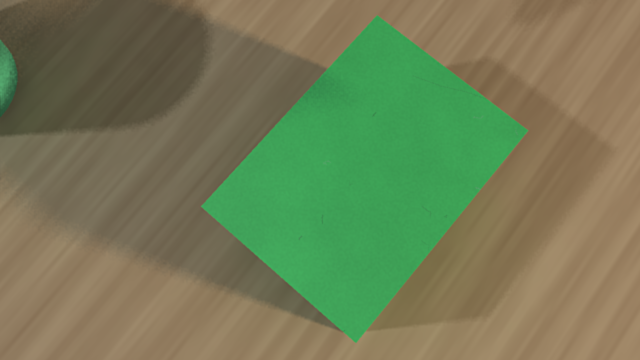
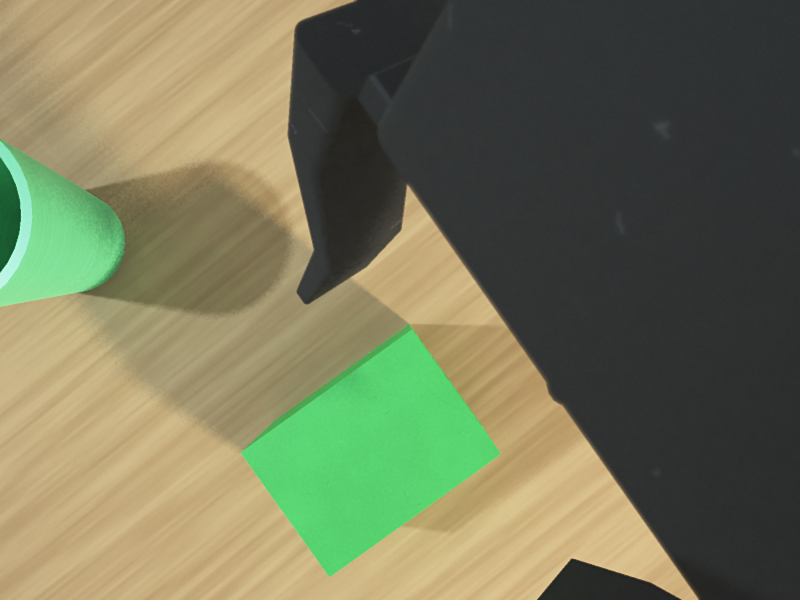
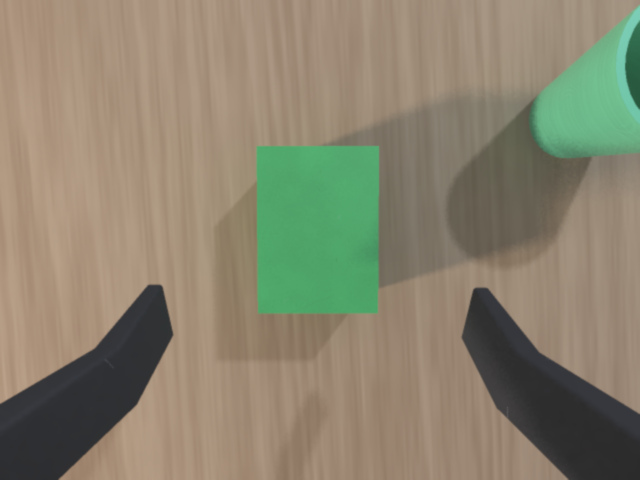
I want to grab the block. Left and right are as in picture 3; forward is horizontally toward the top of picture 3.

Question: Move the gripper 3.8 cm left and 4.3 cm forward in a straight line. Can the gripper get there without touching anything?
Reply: Yes
